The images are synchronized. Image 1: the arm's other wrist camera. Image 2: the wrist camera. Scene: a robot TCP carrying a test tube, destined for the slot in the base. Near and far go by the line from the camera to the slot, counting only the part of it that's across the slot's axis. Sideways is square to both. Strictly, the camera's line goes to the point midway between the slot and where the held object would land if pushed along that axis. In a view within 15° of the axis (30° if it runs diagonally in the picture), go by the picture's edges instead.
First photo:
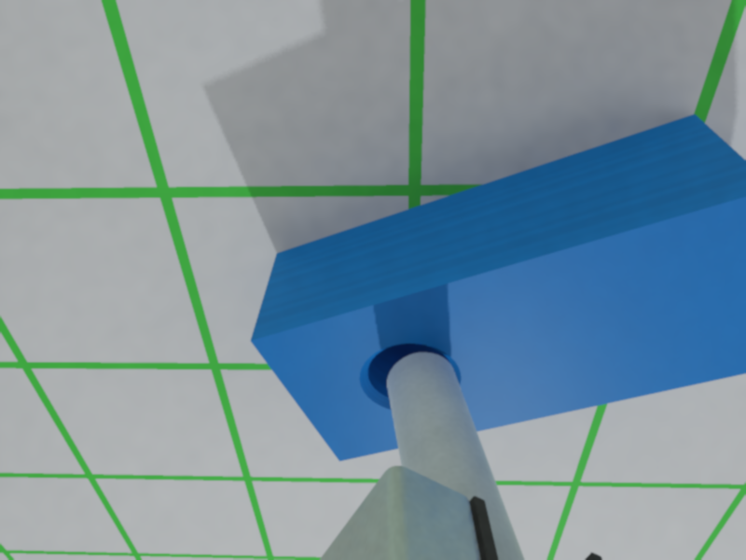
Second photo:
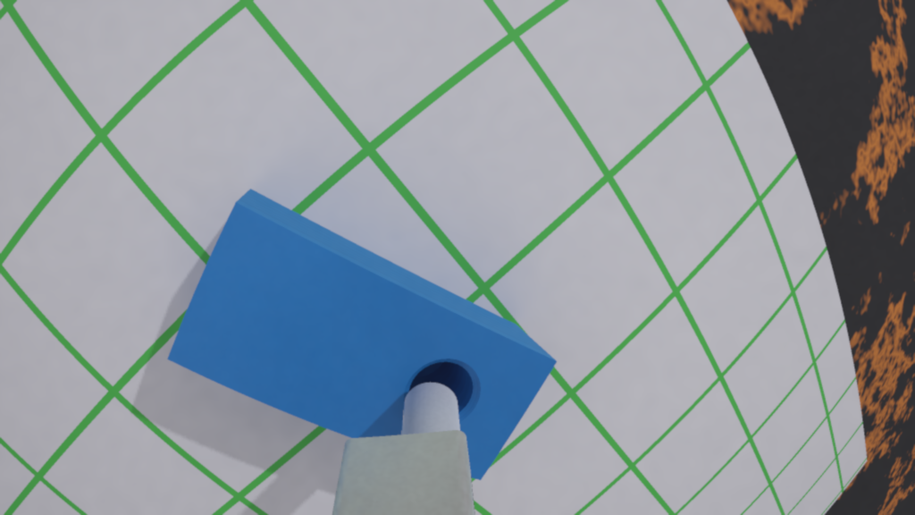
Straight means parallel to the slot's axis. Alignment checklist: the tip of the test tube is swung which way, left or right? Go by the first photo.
left
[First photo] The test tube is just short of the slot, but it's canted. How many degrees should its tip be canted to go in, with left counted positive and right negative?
-7.9°
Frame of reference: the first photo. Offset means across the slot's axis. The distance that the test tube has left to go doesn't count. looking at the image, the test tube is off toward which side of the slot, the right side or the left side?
the right side
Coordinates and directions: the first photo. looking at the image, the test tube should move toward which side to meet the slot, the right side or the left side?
the left side
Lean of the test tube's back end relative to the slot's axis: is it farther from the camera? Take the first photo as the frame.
No
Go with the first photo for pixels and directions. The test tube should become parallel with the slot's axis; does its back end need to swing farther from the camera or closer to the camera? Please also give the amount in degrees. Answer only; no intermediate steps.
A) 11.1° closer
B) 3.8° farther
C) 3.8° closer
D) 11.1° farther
D
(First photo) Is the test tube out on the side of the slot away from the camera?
No
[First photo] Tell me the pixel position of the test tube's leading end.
[420, 378]
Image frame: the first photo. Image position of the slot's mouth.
[410, 379]
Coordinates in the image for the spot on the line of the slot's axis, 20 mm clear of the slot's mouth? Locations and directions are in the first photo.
[412, 475]
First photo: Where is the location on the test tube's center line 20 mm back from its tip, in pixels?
[442, 459]
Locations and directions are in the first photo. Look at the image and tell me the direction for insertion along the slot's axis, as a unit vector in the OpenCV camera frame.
[0.04, -0.61, 0.79]
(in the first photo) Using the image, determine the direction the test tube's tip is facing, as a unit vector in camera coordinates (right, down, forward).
[-0.09, -0.44, 0.89]
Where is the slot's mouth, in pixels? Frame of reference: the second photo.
[442, 394]
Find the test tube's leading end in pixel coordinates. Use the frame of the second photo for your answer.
[430, 403]
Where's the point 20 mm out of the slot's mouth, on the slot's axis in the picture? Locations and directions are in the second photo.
[467, 439]
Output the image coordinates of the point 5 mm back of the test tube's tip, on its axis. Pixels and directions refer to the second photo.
[430, 414]
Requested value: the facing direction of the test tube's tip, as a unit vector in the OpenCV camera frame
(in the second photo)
[-0.05, -0.25, 0.97]
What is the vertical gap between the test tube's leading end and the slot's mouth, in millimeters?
2.4 mm
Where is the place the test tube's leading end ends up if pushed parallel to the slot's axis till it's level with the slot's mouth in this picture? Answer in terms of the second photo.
[428, 398]
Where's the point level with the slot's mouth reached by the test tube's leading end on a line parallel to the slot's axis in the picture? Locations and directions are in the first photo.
[419, 368]
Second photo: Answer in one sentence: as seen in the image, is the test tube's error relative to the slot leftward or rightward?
Its error is leftward.
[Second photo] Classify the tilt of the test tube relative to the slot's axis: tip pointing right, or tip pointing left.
Right
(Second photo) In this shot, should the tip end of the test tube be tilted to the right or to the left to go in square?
It should be tilted to the left.
